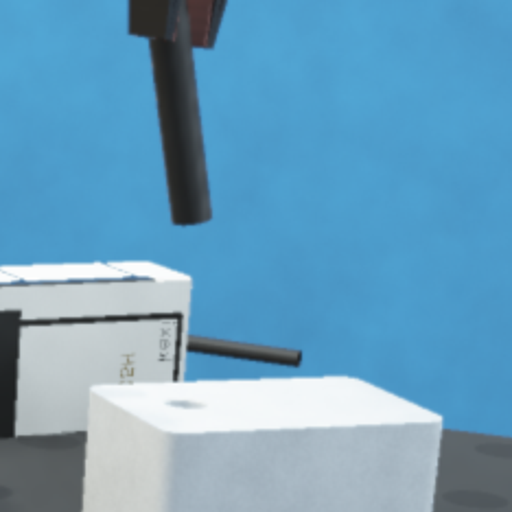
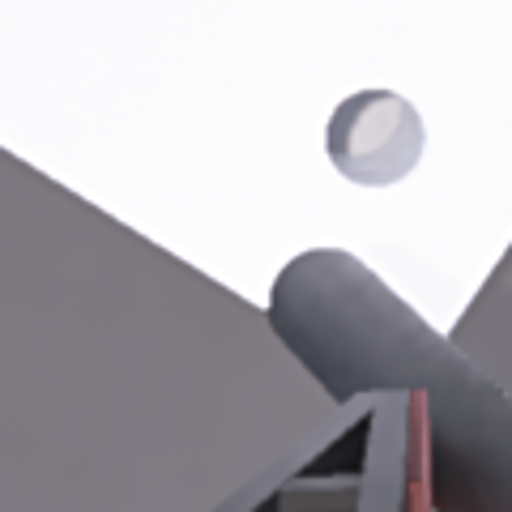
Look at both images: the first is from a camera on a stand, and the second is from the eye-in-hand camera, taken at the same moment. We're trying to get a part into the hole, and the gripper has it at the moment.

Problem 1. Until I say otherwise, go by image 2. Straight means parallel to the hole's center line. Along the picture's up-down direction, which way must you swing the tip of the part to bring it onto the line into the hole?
Downward
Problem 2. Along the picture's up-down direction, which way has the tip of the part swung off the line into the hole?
Upward
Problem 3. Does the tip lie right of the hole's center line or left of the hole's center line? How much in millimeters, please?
9.2 mm left
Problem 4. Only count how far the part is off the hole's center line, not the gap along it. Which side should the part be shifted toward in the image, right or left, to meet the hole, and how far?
Right, 9.2 mm
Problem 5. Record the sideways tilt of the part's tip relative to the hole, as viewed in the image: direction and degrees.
Left, 12°
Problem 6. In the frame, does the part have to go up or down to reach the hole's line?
It has to go up in the frame.
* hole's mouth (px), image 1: [186, 403]
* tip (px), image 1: [192, 219]
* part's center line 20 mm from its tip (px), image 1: [181, 131]
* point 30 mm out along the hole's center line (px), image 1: [196, 271]
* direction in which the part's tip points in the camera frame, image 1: [0.14, 0.87, 0.48]
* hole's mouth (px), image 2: [375, 138]
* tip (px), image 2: [321, 299]
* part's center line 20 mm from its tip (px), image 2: [400, 379]
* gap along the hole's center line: 39.8 mm
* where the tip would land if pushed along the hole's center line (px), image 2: [282, 212]
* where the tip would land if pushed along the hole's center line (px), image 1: [178, 391]
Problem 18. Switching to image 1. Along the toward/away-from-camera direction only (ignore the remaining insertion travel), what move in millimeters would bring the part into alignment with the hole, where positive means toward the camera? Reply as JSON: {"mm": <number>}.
{"mm": 11.4}
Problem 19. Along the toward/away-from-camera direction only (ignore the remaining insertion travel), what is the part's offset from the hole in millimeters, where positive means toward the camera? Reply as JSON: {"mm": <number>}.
{"mm": -11.4}
